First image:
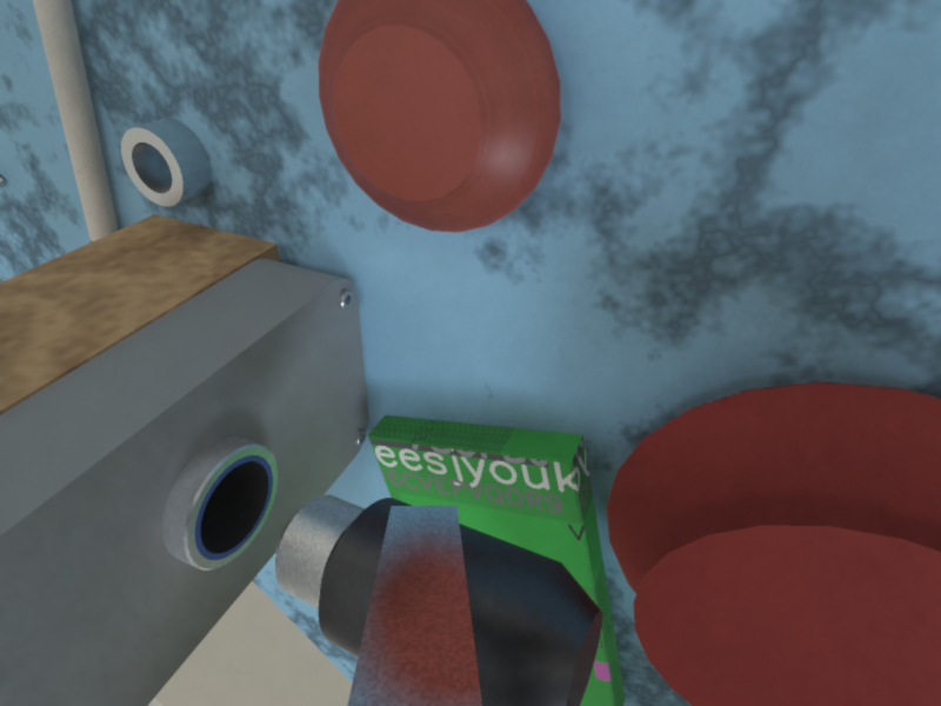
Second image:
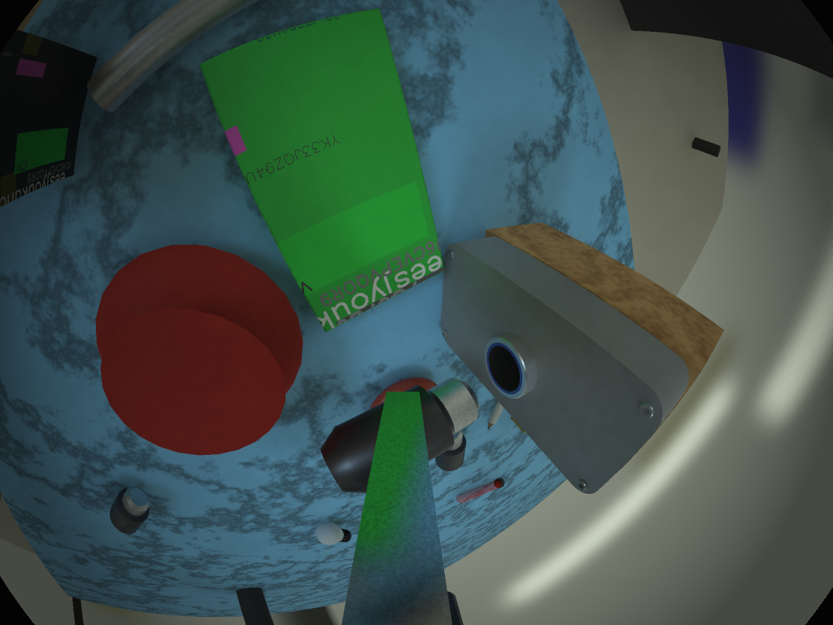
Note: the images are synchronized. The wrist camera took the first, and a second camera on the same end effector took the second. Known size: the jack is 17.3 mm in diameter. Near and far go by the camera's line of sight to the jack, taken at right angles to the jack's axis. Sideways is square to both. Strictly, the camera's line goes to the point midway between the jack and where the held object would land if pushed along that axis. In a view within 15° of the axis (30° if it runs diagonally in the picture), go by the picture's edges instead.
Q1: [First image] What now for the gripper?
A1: Tilt the held connector's rear end 8 degrees away from the viewer, pivoting on its tip. Shift the held connector 4 mm away from the viewer. Then push it straight in.
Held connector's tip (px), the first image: (301, 538)
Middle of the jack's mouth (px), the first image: (236, 506)
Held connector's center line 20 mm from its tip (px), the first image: (399, 583)
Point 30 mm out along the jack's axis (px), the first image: (378, 568)
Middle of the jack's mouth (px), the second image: (503, 368)
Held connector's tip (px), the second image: (468, 395)
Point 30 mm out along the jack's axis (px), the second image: (429, 400)
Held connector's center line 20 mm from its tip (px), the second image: (416, 426)
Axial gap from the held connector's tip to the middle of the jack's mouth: 16 mm
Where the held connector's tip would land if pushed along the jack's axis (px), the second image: (505, 378)
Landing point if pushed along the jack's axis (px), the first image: (224, 504)
